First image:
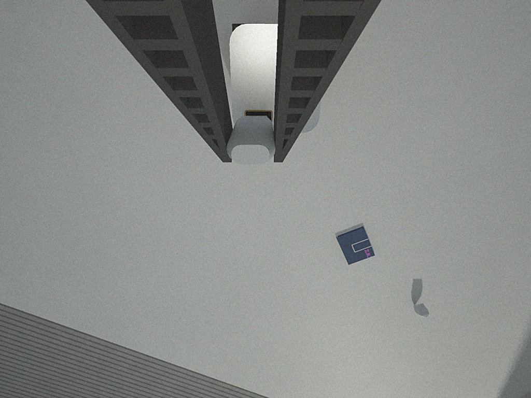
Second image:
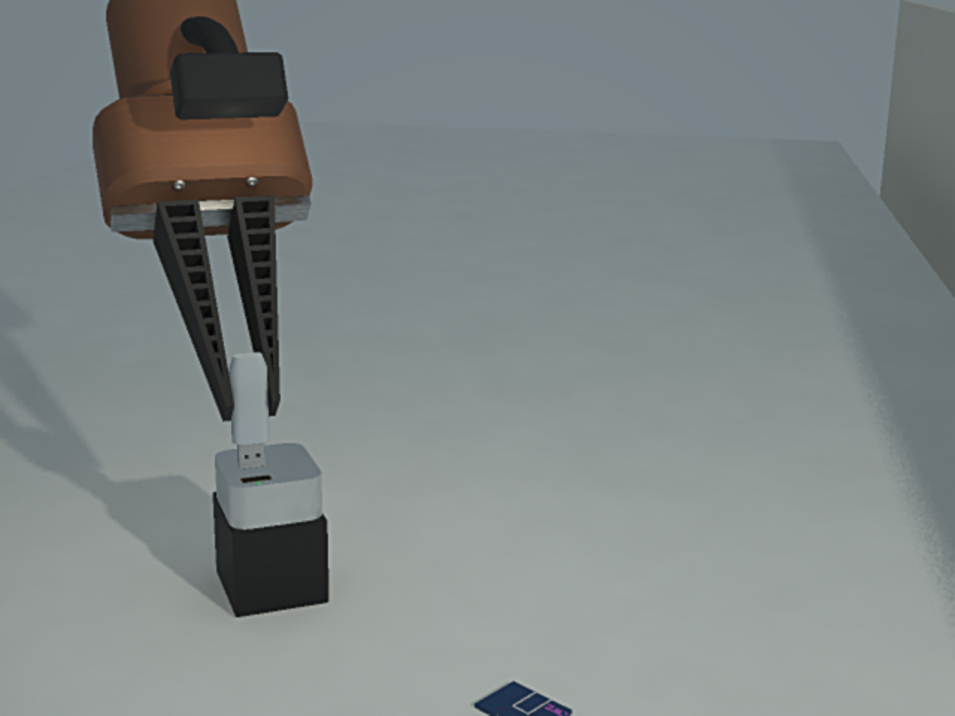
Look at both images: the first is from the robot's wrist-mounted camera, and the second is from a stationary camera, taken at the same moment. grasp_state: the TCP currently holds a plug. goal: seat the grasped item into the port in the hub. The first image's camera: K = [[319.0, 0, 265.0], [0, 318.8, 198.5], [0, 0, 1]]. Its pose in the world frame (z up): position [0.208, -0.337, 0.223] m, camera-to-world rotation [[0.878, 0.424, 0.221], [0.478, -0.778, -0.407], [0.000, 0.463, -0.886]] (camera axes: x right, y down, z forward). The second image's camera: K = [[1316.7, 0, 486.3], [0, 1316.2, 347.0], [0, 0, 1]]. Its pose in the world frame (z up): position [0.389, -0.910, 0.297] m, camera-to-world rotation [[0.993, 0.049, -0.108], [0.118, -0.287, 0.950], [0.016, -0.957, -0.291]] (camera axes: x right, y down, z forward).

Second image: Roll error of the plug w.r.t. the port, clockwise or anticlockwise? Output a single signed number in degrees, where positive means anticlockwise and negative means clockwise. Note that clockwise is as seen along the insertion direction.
0.5

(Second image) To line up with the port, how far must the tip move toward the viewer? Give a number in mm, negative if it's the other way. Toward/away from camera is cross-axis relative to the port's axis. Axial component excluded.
-1

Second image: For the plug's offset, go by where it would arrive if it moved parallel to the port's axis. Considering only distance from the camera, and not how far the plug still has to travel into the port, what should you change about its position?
Move it farther from the camera

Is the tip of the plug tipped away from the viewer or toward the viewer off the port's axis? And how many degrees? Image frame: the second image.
toward, 1.6°
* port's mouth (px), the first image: (258, 116)
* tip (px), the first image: (254, 120)
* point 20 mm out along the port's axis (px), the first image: (257, 127)
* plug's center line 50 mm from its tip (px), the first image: (250, 152)
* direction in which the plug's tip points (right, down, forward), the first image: [0.00, -0.44, 0.90]
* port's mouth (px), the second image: (256, 479)
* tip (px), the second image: (251, 466)
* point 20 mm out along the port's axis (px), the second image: (254, 437)
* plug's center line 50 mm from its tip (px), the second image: (247, 360)
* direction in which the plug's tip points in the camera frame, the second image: [-0.01, 0.96, 0.26]
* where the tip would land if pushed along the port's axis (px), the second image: (252, 479)
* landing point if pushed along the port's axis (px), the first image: (254, 117)
